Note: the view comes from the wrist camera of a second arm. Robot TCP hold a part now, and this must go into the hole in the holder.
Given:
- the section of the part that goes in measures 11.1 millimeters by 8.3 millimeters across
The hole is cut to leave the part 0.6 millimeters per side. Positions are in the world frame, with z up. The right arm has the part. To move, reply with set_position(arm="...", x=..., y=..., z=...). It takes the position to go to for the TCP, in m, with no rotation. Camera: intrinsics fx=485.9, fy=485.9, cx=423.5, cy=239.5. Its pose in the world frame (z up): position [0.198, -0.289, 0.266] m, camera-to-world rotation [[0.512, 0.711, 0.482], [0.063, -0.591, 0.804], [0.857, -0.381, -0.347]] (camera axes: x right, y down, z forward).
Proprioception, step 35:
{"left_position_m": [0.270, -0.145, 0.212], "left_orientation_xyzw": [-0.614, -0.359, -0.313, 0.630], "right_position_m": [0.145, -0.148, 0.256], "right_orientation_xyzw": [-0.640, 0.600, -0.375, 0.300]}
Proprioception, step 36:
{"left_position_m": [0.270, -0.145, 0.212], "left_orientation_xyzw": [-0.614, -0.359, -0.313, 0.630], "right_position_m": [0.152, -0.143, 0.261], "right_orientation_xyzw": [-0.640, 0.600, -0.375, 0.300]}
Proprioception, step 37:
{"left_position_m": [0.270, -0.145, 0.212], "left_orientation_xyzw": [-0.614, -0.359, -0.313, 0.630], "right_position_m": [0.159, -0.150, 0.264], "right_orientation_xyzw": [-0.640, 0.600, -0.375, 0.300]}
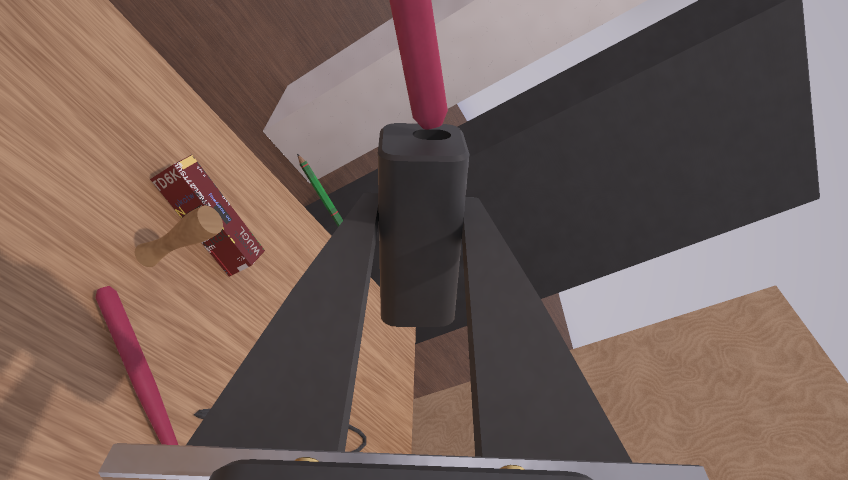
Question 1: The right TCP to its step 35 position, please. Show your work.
Now at [0.159, -0.150, 0.264]
Move by [-0.014, 0.002, -0.008]
x: 0.159 - 0.014 = 0.145
y: -0.150 + 0.002 = -0.148
z: 0.264 - 0.008 = 0.256
Answer: set_position(arm="right", x=0.145, y=-0.148, z=0.256)
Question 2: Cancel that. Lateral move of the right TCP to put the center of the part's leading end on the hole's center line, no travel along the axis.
set_position(arm="right", x=0.159, y=-0.150, z=0.264)
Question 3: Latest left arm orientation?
[-0.614, -0.359, -0.313, 0.630]
